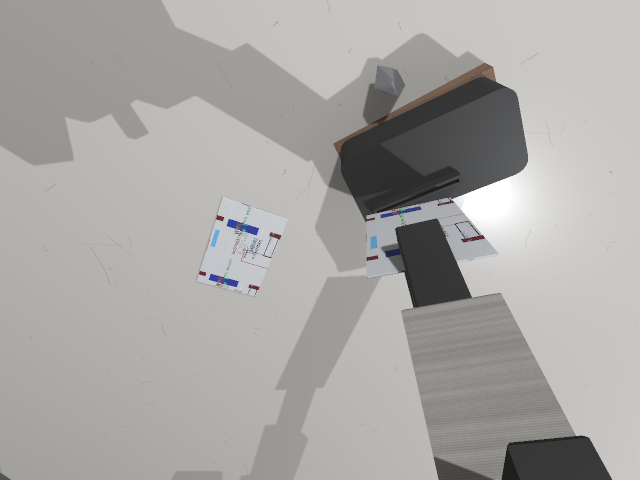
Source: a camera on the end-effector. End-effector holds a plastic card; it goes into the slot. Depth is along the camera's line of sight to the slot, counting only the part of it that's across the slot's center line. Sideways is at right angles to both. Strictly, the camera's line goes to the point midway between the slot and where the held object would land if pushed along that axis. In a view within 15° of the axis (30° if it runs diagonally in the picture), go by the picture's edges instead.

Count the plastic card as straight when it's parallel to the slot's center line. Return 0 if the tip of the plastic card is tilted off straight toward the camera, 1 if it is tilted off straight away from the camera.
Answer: 1

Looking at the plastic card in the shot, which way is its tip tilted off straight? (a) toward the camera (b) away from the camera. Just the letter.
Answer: b

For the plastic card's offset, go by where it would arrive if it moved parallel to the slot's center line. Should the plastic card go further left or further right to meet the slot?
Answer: right

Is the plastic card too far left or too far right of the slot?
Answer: left

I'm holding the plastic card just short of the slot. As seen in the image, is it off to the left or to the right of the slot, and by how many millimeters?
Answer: To the left, 7.8 mm

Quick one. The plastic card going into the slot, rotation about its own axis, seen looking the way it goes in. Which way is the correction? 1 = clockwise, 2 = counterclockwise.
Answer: 2

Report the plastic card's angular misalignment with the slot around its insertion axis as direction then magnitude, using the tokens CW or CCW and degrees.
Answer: CW 11
